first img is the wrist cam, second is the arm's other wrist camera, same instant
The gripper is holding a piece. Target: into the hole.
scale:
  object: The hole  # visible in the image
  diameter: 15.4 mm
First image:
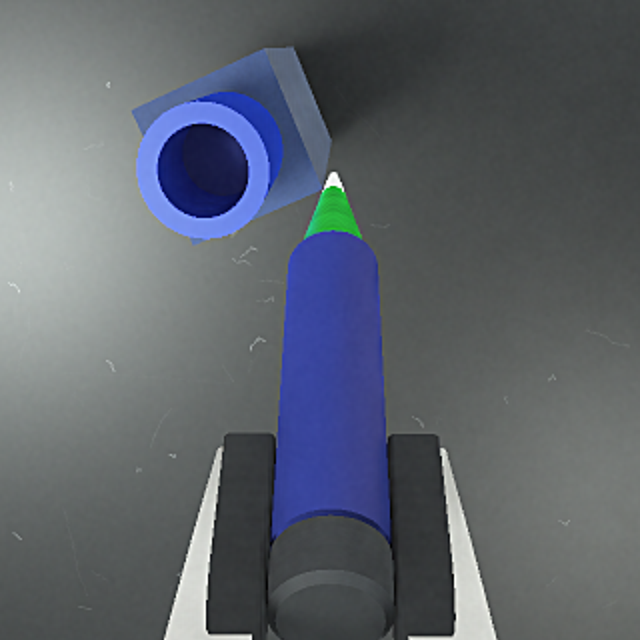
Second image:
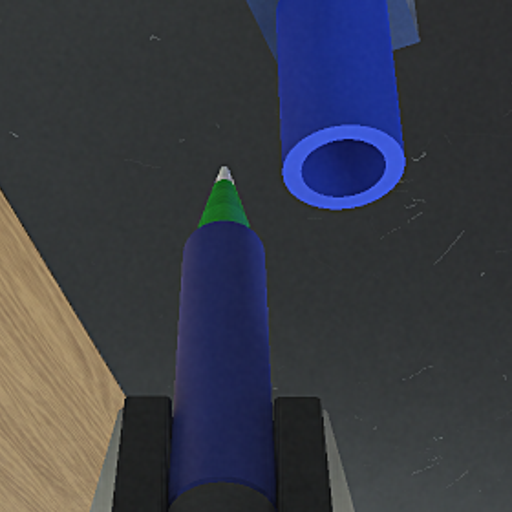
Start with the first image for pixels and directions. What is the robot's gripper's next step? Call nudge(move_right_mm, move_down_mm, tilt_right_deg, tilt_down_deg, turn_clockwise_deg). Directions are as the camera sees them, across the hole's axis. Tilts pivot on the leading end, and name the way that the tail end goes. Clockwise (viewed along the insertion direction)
nudge(-21.8, -0.6, -1, -21, 0)
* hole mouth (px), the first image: [203, 171]
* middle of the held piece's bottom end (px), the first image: [333, 175]
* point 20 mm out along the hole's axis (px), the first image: [187, 185]
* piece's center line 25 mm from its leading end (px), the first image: [333, 253]
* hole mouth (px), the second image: [343, 169]
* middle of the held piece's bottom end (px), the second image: [224, 169]
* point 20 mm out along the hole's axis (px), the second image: [350, 257]
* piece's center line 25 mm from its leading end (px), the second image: [223, 241]
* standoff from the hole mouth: 0.4 mm
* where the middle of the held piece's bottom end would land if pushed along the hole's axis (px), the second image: [224, 167]
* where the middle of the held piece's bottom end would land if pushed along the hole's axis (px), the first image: [333, 175]
